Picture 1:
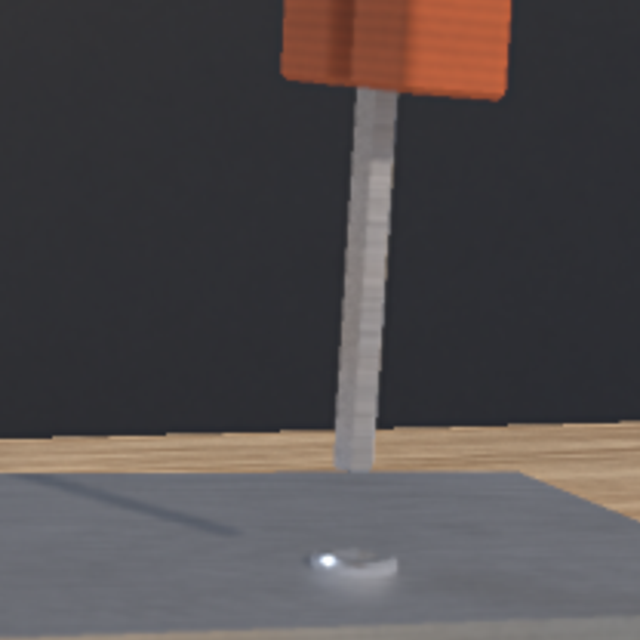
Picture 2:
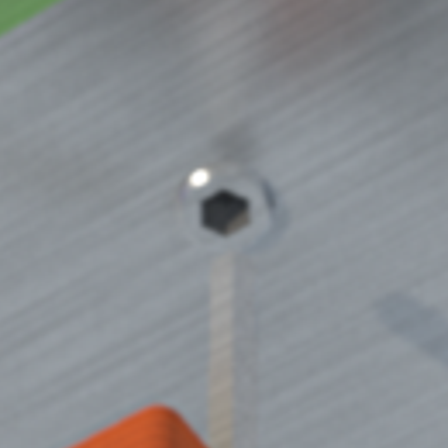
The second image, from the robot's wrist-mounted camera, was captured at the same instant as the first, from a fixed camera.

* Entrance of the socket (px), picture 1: (355, 554)
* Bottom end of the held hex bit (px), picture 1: (352, 468)
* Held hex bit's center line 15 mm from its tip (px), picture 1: (365, 274)
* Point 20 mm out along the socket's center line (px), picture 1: (372, 298)
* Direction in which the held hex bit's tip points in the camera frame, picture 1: [-0.10, 0.96, 0.27]
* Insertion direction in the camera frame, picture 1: [-0.10, 0.96, 0.27]
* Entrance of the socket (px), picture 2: (225, 213)
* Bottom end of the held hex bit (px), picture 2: (234, 269)
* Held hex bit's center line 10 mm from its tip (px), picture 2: (234, 358)
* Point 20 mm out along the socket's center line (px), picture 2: (223, 389)
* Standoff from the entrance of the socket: 6.8 mm
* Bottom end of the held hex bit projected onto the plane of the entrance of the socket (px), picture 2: (234, 213)
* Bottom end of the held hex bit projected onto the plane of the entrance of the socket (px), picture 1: (347, 553)
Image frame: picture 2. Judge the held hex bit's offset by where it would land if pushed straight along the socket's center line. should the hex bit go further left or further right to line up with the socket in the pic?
further left
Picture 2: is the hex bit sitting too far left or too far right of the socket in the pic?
too far right
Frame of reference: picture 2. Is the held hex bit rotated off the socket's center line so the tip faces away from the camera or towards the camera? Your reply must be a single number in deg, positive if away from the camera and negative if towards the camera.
0
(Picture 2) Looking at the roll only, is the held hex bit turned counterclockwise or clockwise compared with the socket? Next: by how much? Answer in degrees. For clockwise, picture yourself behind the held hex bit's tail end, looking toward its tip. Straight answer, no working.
0°
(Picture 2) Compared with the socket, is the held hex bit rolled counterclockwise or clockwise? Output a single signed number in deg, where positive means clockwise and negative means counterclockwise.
0
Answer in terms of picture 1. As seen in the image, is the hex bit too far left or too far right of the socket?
Too far left
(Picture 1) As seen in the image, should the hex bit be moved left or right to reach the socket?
Right
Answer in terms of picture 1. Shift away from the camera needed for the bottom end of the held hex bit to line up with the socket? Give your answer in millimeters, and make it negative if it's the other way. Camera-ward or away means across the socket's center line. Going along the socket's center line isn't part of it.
-0.2
